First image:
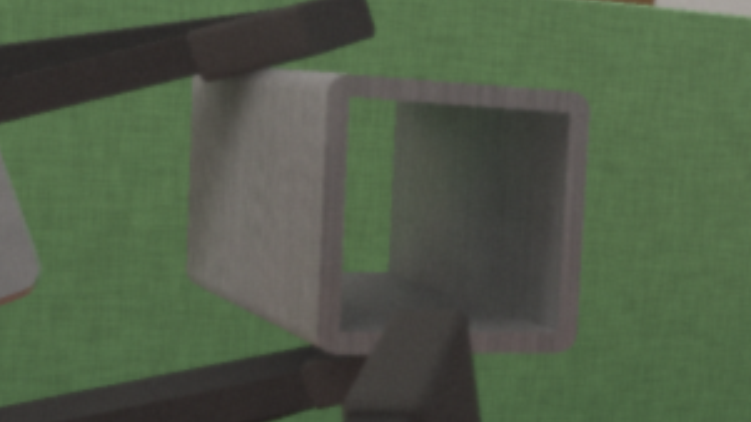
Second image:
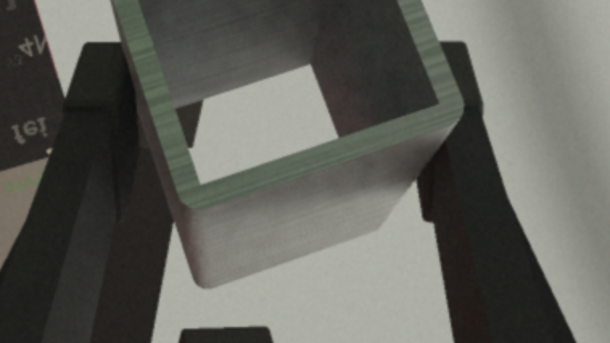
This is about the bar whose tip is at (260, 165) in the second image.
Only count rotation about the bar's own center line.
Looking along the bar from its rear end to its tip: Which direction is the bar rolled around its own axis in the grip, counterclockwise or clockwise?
counterclockwise
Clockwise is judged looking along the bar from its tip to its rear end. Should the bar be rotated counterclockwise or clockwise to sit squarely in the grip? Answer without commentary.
counterclockwise
